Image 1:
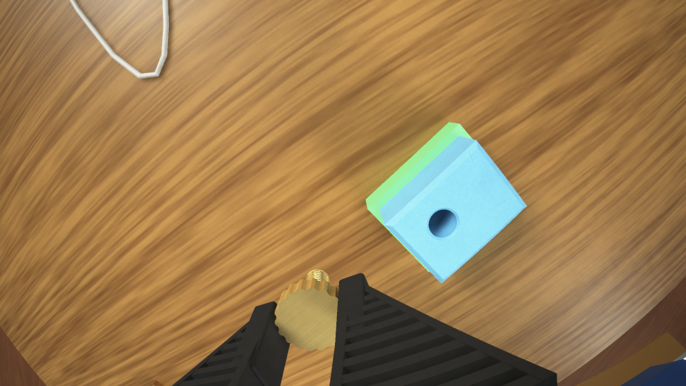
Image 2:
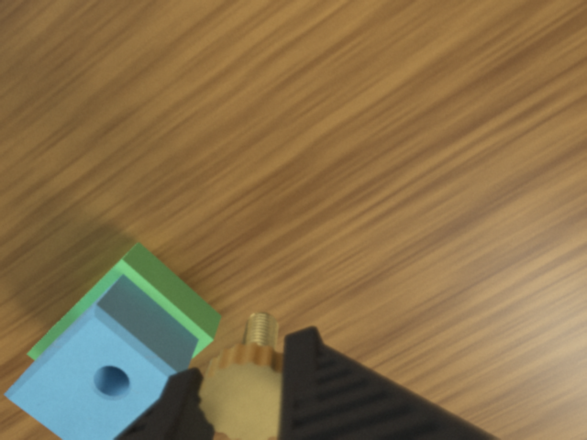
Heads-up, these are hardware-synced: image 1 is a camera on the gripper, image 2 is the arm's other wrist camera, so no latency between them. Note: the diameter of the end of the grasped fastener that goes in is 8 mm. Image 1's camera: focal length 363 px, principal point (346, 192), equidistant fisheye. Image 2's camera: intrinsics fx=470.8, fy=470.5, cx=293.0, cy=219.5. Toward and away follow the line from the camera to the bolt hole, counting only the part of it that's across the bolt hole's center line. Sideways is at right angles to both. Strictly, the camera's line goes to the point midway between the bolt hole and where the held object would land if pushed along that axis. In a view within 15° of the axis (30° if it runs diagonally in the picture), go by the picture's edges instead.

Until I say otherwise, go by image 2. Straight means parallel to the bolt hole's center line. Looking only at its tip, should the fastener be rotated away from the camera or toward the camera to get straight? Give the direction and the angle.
Away from the camera, 3.0°
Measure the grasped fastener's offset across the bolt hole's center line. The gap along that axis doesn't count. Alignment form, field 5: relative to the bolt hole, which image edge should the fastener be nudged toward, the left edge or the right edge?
Left edge
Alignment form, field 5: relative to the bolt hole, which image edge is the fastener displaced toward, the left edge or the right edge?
Right edge
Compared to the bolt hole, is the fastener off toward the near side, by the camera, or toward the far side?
Toward the near side, 33.0 mm.
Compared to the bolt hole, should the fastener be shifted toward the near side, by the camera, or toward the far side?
Toward the far side, 33.0 mm.
